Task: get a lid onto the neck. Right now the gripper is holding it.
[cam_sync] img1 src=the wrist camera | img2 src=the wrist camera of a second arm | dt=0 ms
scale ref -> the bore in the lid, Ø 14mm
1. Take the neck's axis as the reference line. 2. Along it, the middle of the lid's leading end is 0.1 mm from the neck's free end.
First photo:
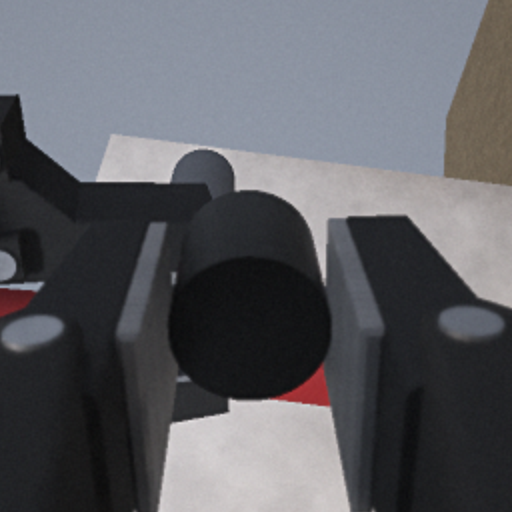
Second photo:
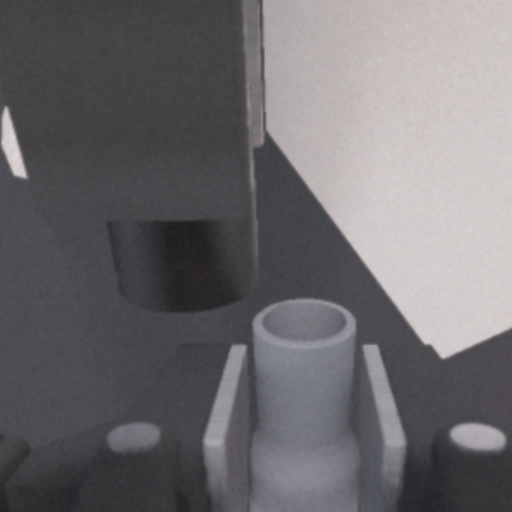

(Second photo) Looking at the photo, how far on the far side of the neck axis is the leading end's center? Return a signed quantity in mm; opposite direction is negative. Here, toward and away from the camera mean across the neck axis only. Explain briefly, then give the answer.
The second photo: leading end at (189, 282), neck at (304, 320)
The first photo: leading end at (247, 252), neck at (178, 348)
Let g be the gap along the axis, d the offset away from the second photo's camera, and s the offset to the right in the second photo
s ≈ -14.1 mm
In the second photo it looks 5.1 mm out along the axis: 0.89 g + 0.46 d + 0.05 s = 5.1
In the first photo it looks 7.7 mm across the axis (right is positive): 0.96 d + 0.29 s = 7.7
Solving: g = 0.2 mm, d = 12.3 mm
So: 12.3

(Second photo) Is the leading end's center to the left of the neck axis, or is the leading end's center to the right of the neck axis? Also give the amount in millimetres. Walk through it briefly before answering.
Leading end at (189, 282), neck at (304, 320)
Gap along the axis ≈ 0.1 mm
Pushed straight on, it lands at (189, 283)
Its miss has a component of 111.7 px to the left
Scale that way ≈ 7.91 px/mm
Offset = 111.7 / 7.91 = 14.1 mm
So: 14.1 mm left
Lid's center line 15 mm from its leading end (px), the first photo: (248, 300)
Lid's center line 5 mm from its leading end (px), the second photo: (185, 246)
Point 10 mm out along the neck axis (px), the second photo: (304, 238)
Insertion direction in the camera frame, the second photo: [0.02, 0.81, 0.59]
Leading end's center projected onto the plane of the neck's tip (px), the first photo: (247, 252)

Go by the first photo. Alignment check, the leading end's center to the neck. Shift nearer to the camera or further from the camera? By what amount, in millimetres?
16.5 mm further

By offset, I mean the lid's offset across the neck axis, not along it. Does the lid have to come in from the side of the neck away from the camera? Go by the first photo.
No
